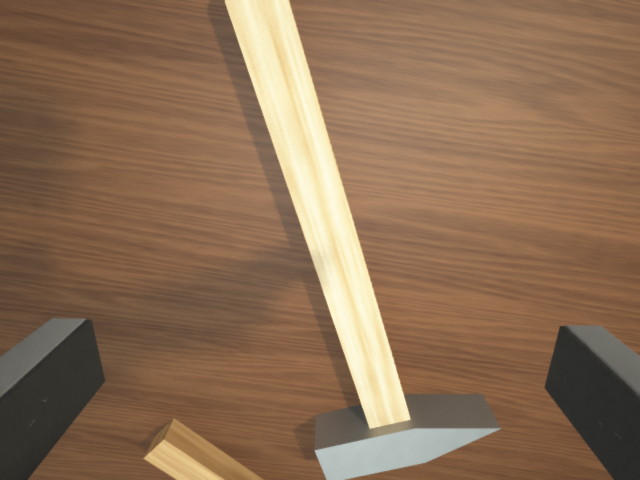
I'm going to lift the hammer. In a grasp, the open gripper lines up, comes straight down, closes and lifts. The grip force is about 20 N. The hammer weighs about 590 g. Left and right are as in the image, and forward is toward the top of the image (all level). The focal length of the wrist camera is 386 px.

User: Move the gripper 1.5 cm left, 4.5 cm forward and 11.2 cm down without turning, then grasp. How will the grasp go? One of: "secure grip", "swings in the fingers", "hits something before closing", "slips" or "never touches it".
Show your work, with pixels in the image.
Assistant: Open fingertips: [181, 121] and [405, 123]
Their height above the table: 1.6 cm
Way in: clear.
The fingers overlap it by 0.5 cm from their tips.
Width at the pads: 3.1 cm
Once gripped, the pads press on it about 15° from head-on.
Weight: about 590 g
Center of mass: [381, 412], 17.9 cm horizontally from the middle of where it's gripped
That's more twist than the pads can resist.
Answer: swings in the fingers
